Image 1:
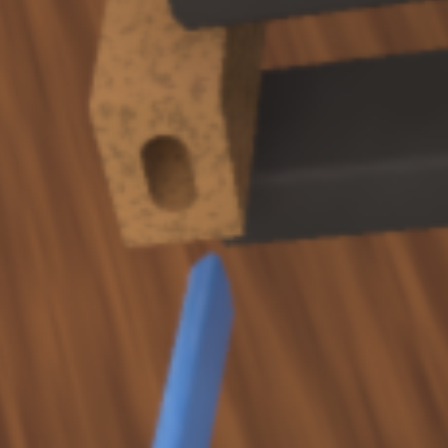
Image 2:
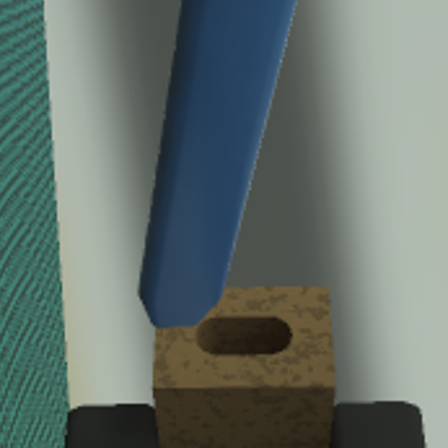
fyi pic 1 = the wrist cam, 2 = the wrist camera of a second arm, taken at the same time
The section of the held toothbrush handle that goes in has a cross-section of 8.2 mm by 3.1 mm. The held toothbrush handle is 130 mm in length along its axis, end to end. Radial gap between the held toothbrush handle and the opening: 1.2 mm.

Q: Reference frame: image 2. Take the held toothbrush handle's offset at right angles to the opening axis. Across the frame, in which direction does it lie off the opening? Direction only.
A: left

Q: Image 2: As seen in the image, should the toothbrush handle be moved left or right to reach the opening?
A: Right

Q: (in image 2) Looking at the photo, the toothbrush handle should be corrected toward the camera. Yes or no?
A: No

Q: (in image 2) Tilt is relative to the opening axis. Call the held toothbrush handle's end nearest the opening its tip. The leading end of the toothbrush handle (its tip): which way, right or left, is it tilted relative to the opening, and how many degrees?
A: Left, 11.3°

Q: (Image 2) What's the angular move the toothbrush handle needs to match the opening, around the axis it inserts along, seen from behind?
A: 11.7 degrees clockwise

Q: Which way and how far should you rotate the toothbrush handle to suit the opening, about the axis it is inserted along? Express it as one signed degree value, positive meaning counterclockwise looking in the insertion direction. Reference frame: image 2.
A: -11.7°
